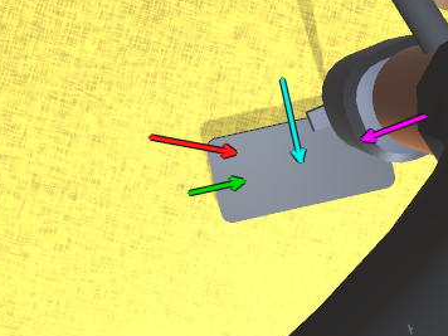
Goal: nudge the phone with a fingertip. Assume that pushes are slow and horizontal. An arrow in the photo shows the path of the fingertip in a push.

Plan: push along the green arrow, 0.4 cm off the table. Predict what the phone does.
It slides along with almost no turn.
